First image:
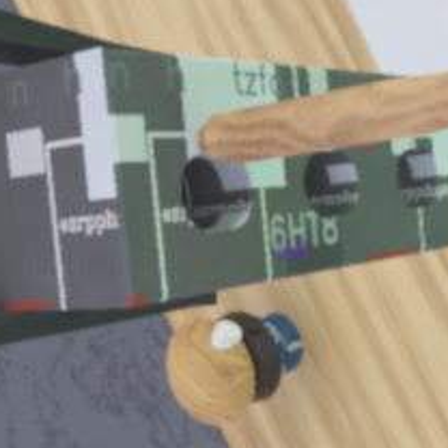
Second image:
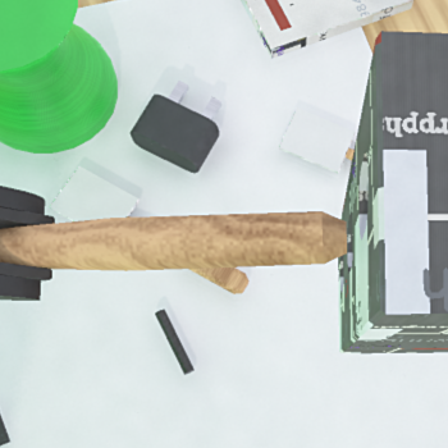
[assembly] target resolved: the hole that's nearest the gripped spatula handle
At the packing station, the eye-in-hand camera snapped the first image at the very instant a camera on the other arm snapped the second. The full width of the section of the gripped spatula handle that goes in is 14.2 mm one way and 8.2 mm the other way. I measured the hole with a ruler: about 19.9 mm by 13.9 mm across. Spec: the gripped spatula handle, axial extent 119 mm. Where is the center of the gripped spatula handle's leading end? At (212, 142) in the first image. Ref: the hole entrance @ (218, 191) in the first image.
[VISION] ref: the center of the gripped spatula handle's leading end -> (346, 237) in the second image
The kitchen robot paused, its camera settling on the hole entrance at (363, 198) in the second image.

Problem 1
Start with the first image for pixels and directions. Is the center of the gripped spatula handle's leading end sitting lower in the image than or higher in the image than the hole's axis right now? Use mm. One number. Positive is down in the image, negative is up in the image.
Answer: -9

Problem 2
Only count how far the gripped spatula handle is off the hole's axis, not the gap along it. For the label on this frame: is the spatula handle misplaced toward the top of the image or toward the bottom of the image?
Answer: Top

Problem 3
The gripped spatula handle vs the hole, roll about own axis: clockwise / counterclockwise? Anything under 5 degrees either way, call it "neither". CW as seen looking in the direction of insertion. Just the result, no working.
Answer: neither

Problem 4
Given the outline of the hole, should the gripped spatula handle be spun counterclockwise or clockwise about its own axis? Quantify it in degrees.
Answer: 3 degrees counterclockwise

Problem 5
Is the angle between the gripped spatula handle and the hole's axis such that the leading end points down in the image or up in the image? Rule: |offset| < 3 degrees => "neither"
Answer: neither

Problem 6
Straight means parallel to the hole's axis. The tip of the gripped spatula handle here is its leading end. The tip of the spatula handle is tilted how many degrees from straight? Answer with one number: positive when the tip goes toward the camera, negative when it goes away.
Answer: +3°

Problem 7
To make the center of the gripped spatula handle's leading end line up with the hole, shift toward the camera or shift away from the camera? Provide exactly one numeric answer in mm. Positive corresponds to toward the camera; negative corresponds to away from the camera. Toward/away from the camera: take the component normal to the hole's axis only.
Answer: -4

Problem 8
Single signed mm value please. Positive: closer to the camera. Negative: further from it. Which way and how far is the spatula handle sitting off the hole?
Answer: 4
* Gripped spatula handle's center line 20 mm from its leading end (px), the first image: (308, 125)
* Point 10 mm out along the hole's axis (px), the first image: (261, 186)
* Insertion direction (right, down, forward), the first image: [-0.80, 0.05, 0.59]
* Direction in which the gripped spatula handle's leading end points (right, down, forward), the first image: [-0.83, 0.08, 0.55]
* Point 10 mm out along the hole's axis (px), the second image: (308, 197)
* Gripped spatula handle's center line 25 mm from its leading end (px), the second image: (203, 242)
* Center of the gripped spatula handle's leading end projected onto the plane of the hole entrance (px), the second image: (366, 237)
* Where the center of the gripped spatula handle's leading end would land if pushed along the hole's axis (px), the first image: (197, 144)

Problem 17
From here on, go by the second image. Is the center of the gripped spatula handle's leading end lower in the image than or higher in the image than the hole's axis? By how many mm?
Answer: 7 mm lower

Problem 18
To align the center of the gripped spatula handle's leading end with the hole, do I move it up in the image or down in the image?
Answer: Up

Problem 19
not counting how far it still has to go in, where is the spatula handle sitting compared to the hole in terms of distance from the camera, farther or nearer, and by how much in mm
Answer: nearer, 7 mm

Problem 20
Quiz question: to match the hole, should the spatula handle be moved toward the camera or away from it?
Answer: Away from it
